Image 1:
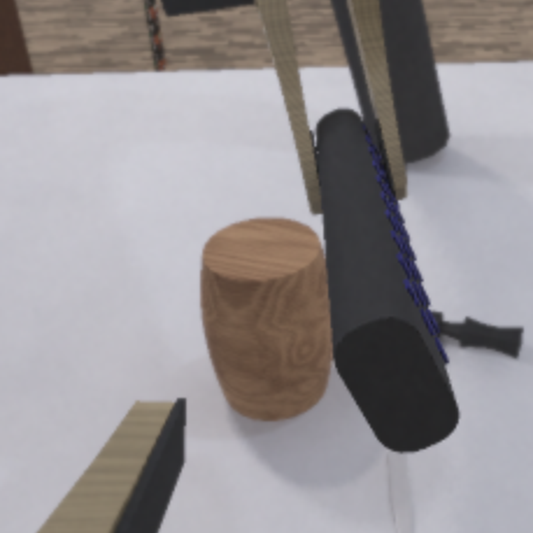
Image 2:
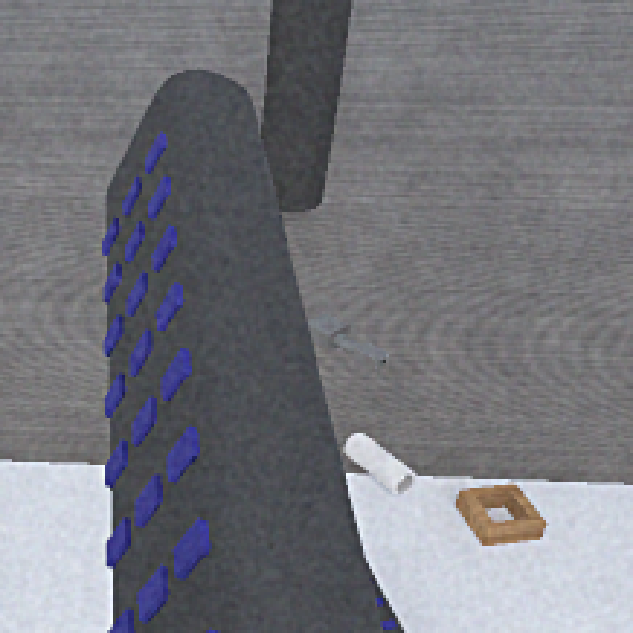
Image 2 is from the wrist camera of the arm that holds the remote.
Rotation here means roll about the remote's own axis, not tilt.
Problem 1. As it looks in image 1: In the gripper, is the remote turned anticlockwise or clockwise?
anticlockwise
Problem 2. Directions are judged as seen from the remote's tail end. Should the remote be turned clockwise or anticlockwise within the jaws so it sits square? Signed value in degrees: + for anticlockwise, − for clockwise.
17.0
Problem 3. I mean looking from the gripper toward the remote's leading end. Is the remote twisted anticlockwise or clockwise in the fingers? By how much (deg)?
17.0 degrees clockwise
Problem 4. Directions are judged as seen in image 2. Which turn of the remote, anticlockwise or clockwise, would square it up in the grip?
anticlockwise
